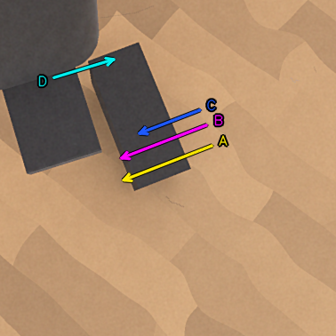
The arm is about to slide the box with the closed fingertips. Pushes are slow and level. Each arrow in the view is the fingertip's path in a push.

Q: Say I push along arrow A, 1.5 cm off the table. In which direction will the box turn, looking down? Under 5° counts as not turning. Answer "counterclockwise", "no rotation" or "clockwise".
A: clockwise
